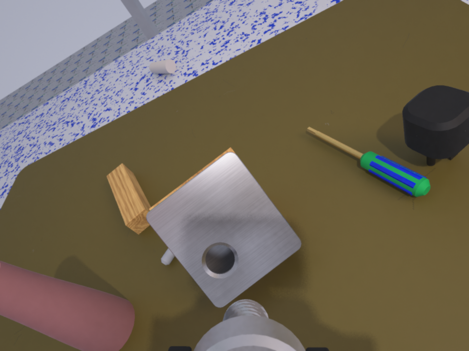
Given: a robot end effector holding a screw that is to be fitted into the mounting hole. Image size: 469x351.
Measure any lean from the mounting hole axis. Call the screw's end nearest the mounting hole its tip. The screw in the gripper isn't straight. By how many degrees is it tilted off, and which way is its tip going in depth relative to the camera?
4°, tip away from the camera
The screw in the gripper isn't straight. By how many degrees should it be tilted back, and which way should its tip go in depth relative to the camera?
4°, tip toward the camera
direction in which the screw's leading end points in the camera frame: [0.01, 0.01, 1.00]
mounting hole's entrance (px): (220, 260)
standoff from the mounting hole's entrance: 74.3 mm
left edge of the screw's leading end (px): (224, 323)
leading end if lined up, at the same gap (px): (222, 330)
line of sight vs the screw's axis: 25°
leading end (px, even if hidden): (245, 321)
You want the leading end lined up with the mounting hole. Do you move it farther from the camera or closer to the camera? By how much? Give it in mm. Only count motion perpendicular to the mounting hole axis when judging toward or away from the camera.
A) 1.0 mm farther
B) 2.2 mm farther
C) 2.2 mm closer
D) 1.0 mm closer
B
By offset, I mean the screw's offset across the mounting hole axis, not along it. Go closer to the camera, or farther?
Farther.
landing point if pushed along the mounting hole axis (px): (234, 255)
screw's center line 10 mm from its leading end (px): (246, 336)
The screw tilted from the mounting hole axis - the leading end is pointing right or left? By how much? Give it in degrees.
3° right
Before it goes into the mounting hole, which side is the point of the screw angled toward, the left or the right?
It's angled toward the right.
